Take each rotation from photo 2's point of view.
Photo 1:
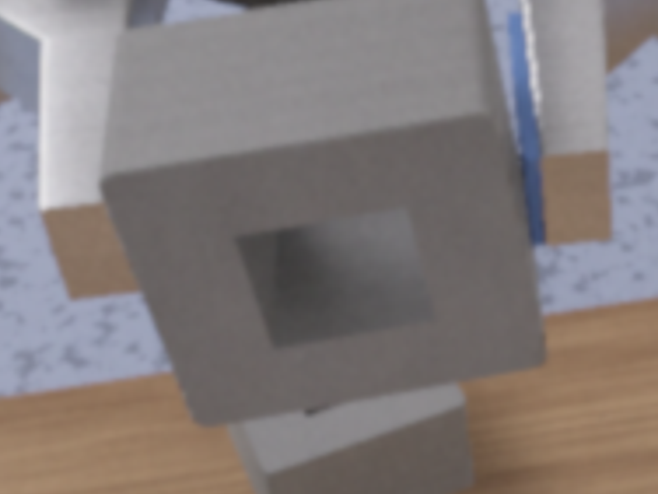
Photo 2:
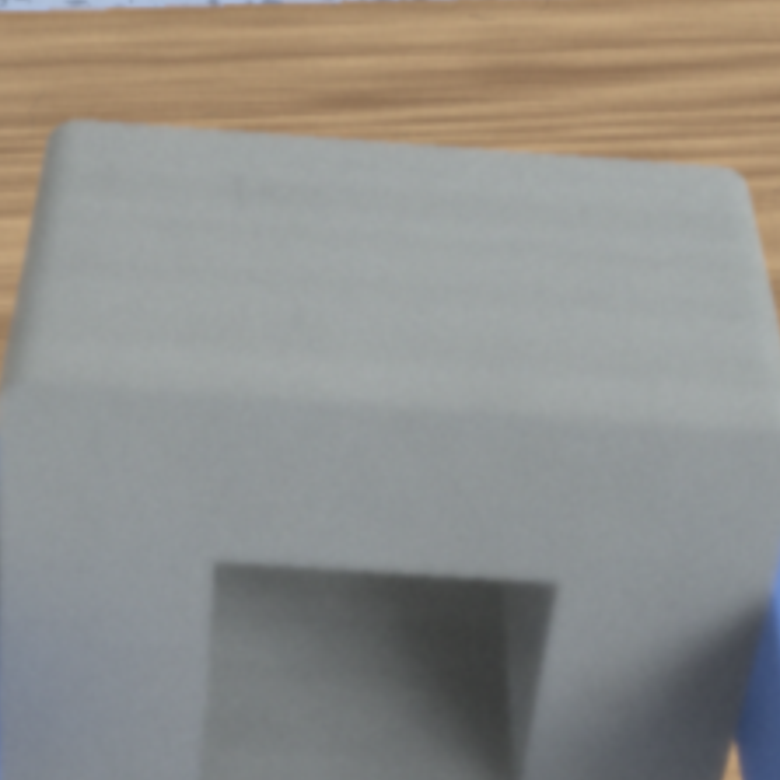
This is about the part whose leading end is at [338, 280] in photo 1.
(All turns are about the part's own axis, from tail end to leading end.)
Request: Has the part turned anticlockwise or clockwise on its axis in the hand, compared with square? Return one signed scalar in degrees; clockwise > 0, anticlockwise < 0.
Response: 5
